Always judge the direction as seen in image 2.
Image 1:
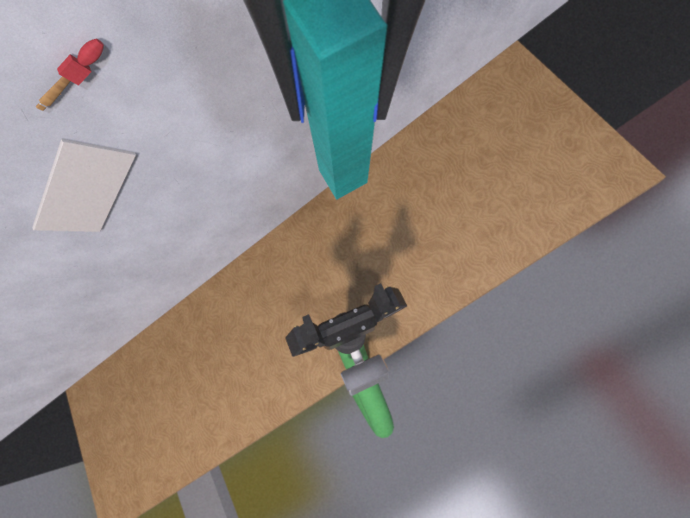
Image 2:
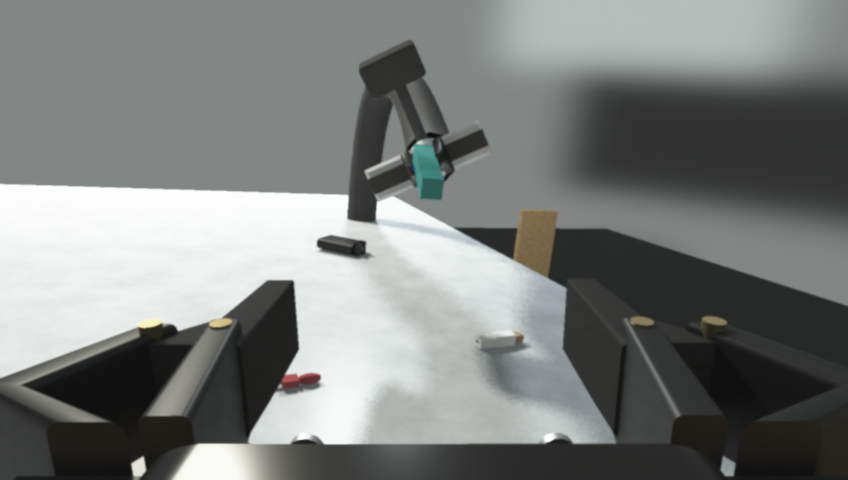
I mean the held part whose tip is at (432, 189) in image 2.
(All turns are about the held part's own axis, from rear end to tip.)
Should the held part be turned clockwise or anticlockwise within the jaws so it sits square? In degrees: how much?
29.1° anticlockwise

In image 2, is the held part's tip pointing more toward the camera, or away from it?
toward

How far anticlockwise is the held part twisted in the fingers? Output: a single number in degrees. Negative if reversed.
-29.1
